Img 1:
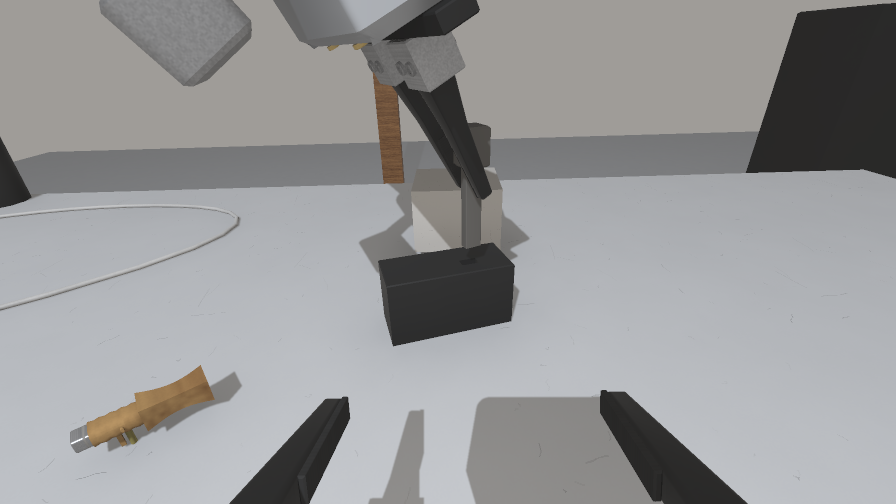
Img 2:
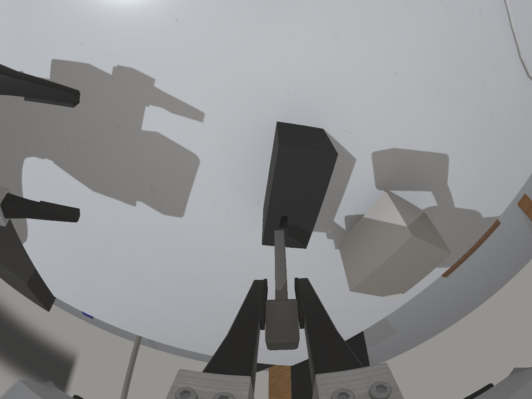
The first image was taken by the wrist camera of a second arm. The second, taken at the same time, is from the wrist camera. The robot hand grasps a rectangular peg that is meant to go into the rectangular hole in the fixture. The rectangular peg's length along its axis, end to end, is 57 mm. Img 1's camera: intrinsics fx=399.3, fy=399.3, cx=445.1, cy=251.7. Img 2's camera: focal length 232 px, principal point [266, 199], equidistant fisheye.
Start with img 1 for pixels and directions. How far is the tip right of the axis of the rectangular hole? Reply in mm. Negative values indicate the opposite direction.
+1.1

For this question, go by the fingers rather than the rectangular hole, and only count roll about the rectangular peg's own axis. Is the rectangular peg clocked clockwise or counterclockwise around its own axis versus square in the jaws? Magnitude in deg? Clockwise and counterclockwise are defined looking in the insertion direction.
0.0°

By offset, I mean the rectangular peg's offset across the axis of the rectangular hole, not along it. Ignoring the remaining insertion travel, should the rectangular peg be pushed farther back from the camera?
Yes.
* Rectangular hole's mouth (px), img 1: [468, 261]
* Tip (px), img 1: [471, 245]
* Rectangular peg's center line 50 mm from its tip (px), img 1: [471, 142]
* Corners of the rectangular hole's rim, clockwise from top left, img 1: [458, 260], [475, 257], [478, 262], [462, 265]
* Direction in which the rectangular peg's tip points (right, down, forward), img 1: [0.03, 0.89, 0.46]
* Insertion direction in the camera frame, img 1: [0.03, 0.89, 0.46]
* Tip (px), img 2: [279, 236]
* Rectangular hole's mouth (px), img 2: [284, 222]
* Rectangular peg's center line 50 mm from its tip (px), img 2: [282, 328]
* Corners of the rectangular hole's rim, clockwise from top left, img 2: [281, 215], [291, 216], [288, 228], [278, 227]
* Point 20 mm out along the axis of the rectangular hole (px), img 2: [286, 249]
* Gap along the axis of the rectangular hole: 11.0 mm
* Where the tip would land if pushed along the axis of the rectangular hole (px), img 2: [278, 221]
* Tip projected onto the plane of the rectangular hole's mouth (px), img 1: [471, 264]

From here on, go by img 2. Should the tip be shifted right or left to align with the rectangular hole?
Right

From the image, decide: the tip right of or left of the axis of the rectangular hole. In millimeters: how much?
Left, 3.3 mm
